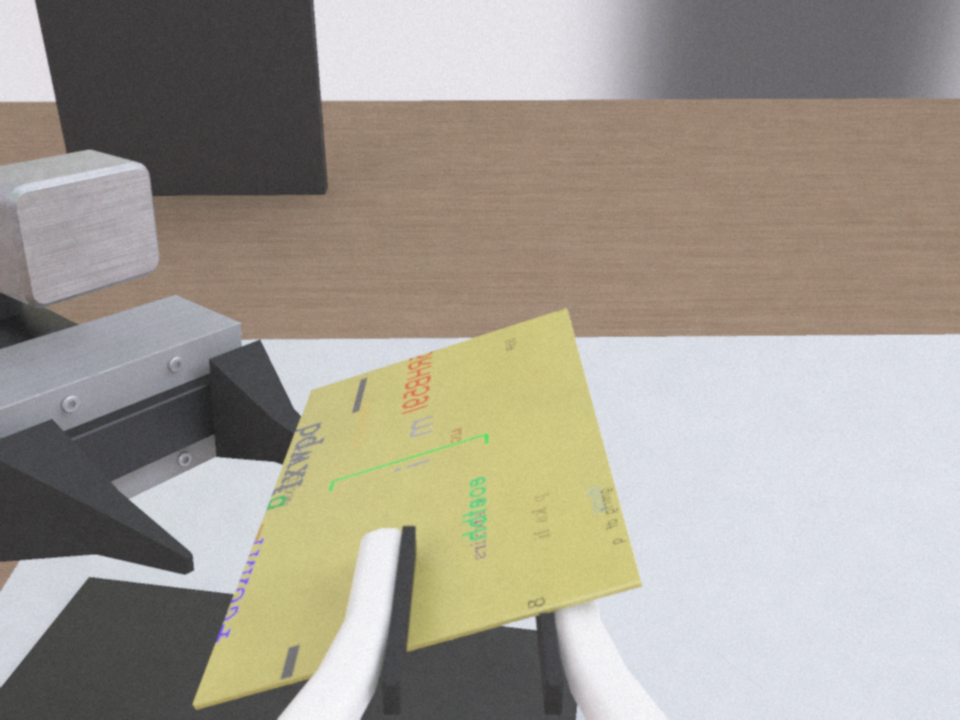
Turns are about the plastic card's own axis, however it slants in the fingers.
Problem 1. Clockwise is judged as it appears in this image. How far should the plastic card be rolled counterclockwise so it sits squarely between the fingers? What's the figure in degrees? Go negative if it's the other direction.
-19
